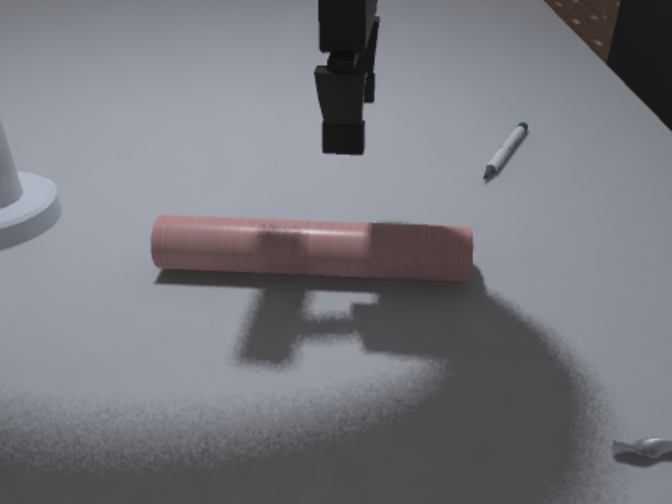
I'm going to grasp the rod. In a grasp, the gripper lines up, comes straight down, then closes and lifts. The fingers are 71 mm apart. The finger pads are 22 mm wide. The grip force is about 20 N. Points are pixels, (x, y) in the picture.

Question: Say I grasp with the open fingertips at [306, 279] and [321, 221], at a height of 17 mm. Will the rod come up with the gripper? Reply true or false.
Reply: true
